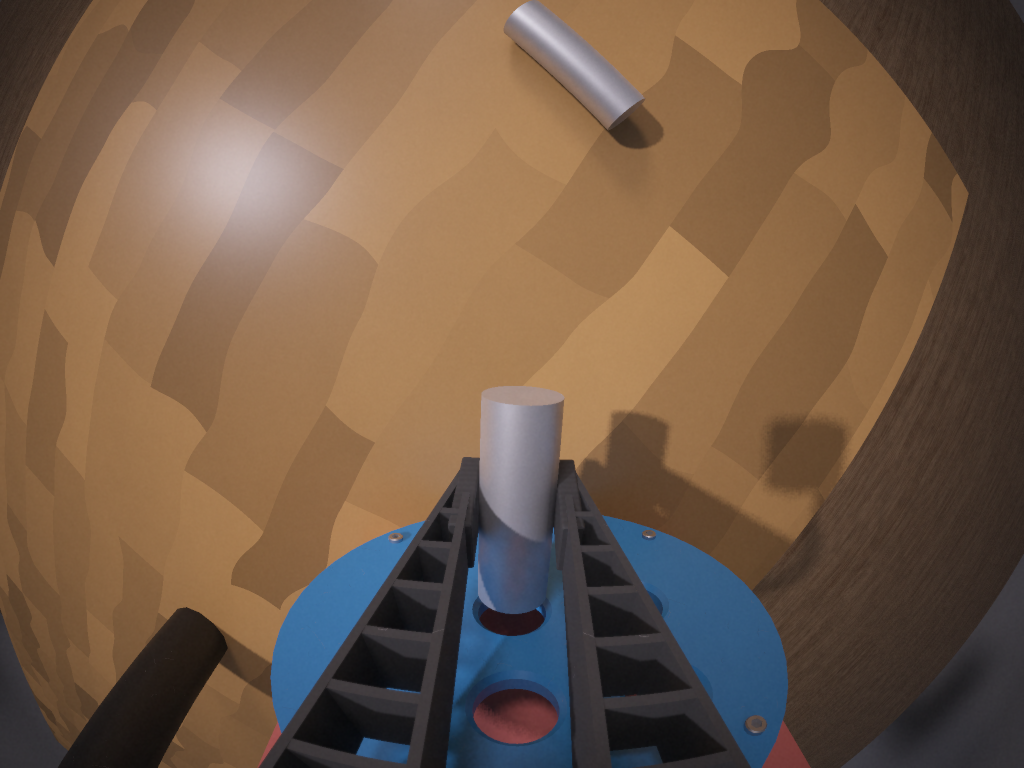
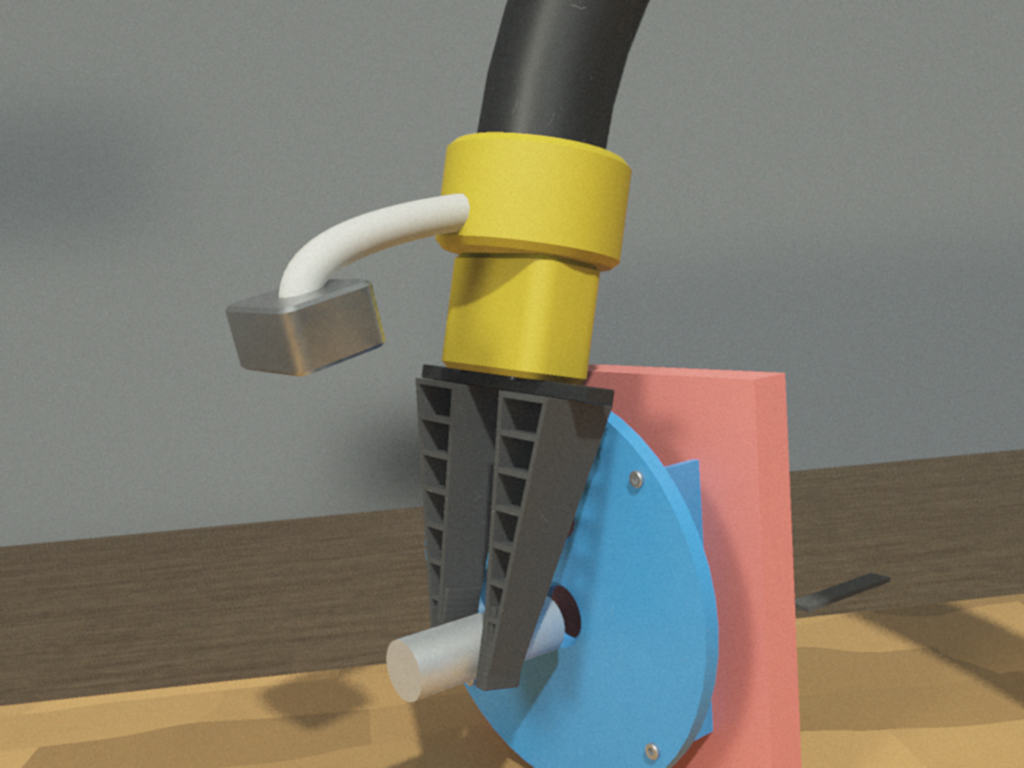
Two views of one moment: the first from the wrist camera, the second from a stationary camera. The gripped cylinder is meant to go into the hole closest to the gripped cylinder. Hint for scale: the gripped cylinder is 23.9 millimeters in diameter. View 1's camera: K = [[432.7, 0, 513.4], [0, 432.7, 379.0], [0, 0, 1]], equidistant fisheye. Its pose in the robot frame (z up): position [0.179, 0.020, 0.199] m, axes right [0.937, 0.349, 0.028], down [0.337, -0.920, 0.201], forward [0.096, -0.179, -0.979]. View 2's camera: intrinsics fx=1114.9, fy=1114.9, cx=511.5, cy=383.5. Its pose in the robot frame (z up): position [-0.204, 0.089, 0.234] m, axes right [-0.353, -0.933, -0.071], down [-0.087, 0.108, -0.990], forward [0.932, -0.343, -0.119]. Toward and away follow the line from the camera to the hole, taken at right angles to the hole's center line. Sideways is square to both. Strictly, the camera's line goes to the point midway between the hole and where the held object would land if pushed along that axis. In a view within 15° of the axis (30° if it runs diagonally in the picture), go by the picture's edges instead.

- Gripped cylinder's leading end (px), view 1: (512, 591)
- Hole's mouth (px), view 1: (512, 608)
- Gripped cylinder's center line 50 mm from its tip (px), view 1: (519, 462)
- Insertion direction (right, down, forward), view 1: [-0.01, 0.98, 0.20]
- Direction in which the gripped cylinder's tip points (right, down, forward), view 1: [-0.04, 0.98, 0.20]
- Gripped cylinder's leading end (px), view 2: (545, 622)
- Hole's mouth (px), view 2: (558, 614)
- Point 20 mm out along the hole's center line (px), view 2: (522, 627)
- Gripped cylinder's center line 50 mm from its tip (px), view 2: (448, 655)
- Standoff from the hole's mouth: 7.2 mm
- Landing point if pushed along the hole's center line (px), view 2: (558, 617)
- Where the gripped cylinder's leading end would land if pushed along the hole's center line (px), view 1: (512, 606)

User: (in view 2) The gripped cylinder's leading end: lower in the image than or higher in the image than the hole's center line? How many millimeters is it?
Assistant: Lower, 1.2 mm

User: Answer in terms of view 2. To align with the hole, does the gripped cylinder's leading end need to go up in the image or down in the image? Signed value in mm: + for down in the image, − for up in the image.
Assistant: -1.2

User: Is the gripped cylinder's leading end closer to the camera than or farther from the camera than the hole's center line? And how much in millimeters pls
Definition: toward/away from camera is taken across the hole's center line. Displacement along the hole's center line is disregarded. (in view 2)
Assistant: Farther, 0.5 mm

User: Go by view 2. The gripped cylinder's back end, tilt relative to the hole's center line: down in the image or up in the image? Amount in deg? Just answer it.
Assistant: Up, 0.8 deg

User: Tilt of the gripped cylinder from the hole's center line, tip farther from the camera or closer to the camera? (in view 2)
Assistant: Closer

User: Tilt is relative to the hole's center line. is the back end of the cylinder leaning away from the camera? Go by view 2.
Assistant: yes

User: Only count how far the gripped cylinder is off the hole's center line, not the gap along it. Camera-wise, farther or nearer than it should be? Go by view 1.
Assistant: Farther
